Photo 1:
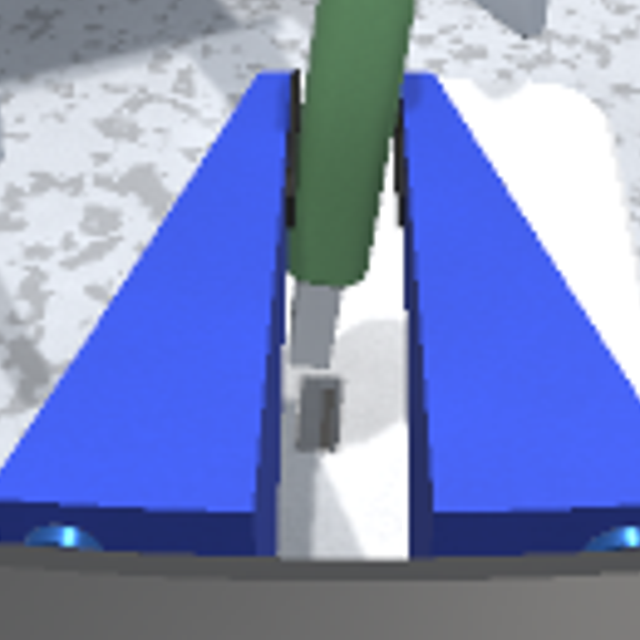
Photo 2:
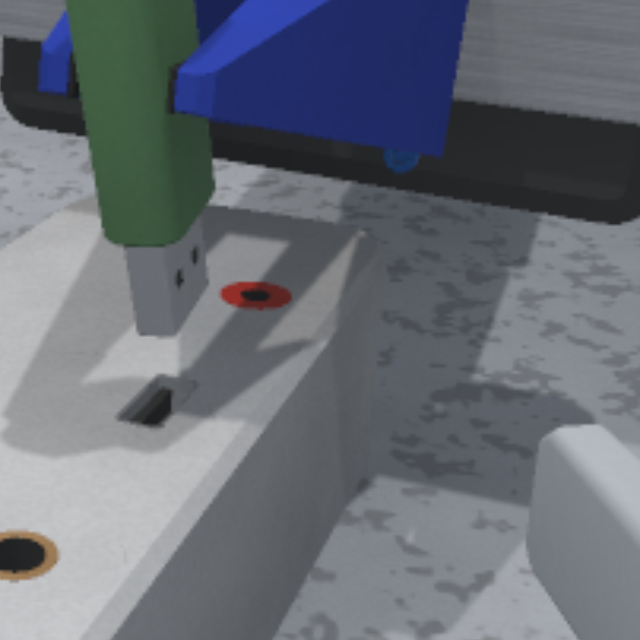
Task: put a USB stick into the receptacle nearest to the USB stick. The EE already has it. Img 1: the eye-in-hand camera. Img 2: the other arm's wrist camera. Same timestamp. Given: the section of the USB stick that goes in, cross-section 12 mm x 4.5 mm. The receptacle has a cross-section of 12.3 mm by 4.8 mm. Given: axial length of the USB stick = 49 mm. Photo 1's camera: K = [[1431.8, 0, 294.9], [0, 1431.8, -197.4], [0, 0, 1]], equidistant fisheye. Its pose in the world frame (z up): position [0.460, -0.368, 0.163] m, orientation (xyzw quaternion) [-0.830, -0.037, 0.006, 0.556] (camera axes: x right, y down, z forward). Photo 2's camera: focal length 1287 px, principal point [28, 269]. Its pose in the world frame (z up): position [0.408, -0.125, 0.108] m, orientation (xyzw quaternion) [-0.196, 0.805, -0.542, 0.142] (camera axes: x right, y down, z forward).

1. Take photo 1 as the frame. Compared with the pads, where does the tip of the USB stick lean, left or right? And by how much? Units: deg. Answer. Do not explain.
8° left
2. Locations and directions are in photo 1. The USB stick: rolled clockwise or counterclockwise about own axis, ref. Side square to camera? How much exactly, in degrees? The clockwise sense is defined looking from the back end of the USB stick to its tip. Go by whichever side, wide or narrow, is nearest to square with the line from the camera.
5° counterclockwise
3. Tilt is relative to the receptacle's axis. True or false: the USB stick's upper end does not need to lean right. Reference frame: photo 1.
true
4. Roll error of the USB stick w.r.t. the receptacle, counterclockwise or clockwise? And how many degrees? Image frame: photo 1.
2° counterclockwise
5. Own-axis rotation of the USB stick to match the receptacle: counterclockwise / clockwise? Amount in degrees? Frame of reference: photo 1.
2° clockwise
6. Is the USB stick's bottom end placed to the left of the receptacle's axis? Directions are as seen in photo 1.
Yes
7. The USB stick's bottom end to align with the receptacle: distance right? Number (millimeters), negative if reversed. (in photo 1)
1.7
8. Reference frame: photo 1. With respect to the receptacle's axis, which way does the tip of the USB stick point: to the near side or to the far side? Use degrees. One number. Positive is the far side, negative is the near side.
-9
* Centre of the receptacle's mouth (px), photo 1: [319, 413]
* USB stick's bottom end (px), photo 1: [308, 338]
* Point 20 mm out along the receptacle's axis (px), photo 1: [327, 289]
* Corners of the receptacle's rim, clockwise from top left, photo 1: [302, 375], [342, 378], [337, 452], [295, 449]
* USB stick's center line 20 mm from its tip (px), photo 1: [334, 186]
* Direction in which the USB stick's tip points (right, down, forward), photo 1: [-0.13, 0.96, 0.23]
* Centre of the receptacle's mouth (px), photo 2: [158, 400]
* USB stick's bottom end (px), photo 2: [174, 309]
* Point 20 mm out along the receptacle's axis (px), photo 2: [162, 240]
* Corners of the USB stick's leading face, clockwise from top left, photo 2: [173, 282], [209, 285], [175, 339], [136, 336]
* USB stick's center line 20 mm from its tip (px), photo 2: [151, 147]
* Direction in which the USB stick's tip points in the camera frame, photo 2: [0.17, 0.87, 0.46]
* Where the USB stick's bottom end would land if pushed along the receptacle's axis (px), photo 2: [171, 404]
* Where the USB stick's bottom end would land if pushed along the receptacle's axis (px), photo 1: [304, 410]
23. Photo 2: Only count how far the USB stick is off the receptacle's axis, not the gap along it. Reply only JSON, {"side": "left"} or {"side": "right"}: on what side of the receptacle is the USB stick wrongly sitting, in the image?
{"side": "right"}
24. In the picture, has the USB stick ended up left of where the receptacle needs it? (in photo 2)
No
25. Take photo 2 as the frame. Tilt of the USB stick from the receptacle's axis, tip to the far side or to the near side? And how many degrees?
7° to the far side
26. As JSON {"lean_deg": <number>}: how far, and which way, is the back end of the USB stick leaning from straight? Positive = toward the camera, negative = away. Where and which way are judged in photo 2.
{"lean_deg": 7}
